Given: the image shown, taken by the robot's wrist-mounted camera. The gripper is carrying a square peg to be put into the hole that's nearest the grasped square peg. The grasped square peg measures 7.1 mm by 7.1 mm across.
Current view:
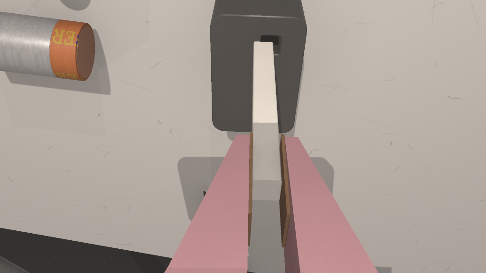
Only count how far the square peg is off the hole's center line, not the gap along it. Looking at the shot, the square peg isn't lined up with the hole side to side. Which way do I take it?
Right

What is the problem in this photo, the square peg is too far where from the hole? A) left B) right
A

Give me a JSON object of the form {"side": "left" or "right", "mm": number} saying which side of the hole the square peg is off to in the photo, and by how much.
{"side": "left", "mm": 3.0}

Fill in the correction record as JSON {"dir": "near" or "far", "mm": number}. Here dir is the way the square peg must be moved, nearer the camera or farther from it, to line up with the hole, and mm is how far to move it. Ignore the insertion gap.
{"dir": "far", "mm": 1.6}

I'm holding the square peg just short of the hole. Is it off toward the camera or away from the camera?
It's off toward the camera.

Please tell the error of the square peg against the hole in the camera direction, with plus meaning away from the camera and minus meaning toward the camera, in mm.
-1.6 mm
